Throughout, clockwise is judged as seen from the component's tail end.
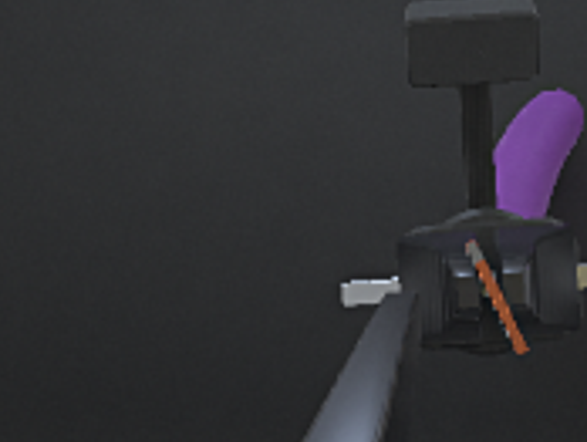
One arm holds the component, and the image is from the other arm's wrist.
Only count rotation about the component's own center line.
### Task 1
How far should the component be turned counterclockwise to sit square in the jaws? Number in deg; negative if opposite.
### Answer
22
